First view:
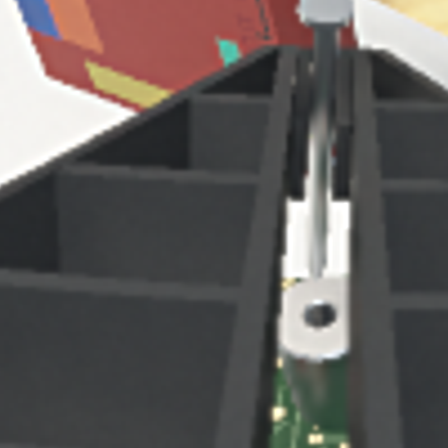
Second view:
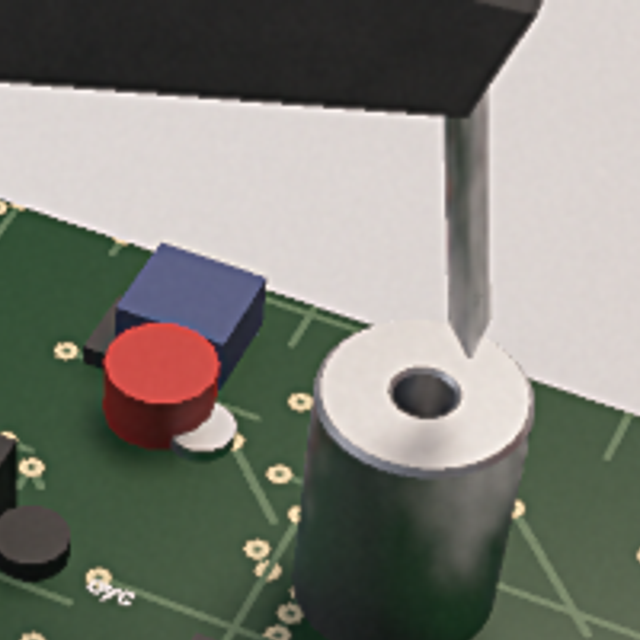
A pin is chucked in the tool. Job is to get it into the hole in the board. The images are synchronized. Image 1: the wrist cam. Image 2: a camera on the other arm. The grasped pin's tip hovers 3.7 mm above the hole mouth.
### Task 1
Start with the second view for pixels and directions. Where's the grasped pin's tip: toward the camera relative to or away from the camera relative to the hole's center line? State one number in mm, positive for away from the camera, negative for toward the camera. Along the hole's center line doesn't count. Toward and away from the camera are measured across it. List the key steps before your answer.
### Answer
The second view: tip at (470, 356), hole at (425, 392)
The first view: tip at (315, 280), hole at (320, 314)
Let g be the gap along the axis, d the offset away from the second view's camera, and s the offset to the right in the second view
s ≈ 2.2 mm
In the second view it looks 2.4 mm out along the axis: 0.72 g + 0.69 d - 0.01 s = 2.4
In the first view it looks 0.6 mm across the axis (right is positive): -1.0 d + 0.09 s = 0.6
Solving: g = 3.7 mm, d = -0.4 mm
Answer: -0.4
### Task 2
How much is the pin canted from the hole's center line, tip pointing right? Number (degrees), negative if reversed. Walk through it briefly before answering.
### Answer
Tip at (470, 356)
10 mm back along its center line: (468, 243)
If it were straight, that would be at (494, 220)
The difference has a component of 22.2 px left
At about 18.59 px/mm, that's 22.2 / 18.59 = 1.2 mm
Its top leans asin(1.2 / 10) = 7° that way, so its tip points right
Answer: 7
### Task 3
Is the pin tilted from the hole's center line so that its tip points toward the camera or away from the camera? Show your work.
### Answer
If it were straight, the pin would be seen about 47° from end-on
It's seen about 37° from end-on
Its top leans 47 - 37 = 10° toward the camera, so its tip points away from the camera
Answer: away
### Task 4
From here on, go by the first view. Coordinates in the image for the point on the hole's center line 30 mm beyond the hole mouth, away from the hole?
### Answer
(268, 140)
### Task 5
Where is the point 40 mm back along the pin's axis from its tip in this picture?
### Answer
(325, 47)
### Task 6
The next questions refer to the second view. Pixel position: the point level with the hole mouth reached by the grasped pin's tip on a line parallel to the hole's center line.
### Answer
(461, 403)
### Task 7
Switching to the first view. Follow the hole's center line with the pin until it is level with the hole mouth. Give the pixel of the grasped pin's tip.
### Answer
(321, 299)
